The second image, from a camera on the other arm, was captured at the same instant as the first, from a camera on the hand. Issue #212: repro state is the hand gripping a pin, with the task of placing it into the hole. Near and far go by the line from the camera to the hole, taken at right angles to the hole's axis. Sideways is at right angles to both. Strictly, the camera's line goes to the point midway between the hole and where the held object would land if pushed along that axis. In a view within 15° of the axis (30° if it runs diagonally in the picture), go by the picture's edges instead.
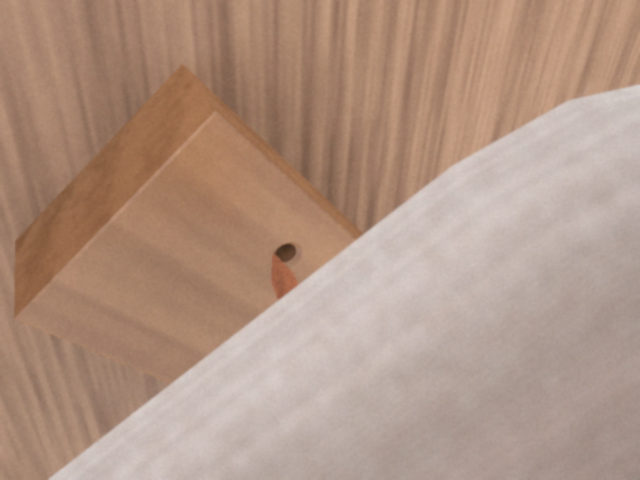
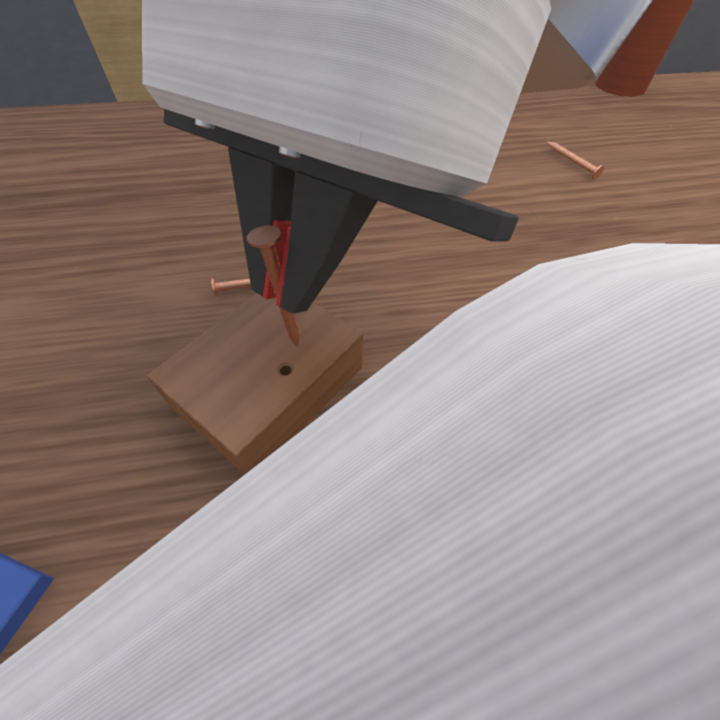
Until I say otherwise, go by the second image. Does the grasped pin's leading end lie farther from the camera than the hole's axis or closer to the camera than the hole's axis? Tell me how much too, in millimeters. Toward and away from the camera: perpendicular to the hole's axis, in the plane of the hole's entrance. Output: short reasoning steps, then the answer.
The second image: tip at (297, 346), hole at (285, 369)
The first image: tip at (273, 255), hole at (287, 255)
Let g be the gap along the axis, d the offset away from the second image's camera, and s the offset to the right in the second image
s ≈ 6.7 mm
In the second image it looks 7.6 mm out along the axis: 0.57 g + 0.82 d - 0.03 s = 7.6
In the first image it looks -1.4 mm out along the axis: 0.66 g - 0.26 d - 0.7 s = -1.4
Solving: g = 6.9 mm, d = 4.7 mm
Final answer: farther, 4.7 mm
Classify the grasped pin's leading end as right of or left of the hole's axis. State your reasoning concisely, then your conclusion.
Tip at (297, 346), hole at (285, 369)
Gap along the axis ≈ 6.8 mm
Pushed straight in, it lands at (299, 356)
Its miss has a component of 16.5 px right
Scale that way ≈ 2.47 px/mm
Offset = 16.5 / 2.47 = 6.7 mm
Final answer: right
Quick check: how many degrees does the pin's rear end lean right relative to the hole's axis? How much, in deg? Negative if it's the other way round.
-4
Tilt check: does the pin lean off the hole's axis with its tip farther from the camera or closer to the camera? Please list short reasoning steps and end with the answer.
If it were straight, the pin would be seen about 38° from end-on
It's seen about 44° from end-on
Its rear end leans 44 - 38 = 6° farther from the camera, so its tip points closer to the camera
Final answer: closer
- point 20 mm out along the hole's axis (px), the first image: (324, 315)
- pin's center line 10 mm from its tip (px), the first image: (287, 290)
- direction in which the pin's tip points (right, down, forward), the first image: [-0.31, -0.62, 0.72]
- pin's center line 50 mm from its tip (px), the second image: (264, 237)
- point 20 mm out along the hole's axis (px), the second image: (277, 338)
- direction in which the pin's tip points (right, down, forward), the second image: [0.07, 0.63, 0.77]
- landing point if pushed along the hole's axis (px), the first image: (262, 237)
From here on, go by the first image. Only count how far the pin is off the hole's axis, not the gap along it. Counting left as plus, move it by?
-2.3 mm
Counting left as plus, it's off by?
2.3 mm
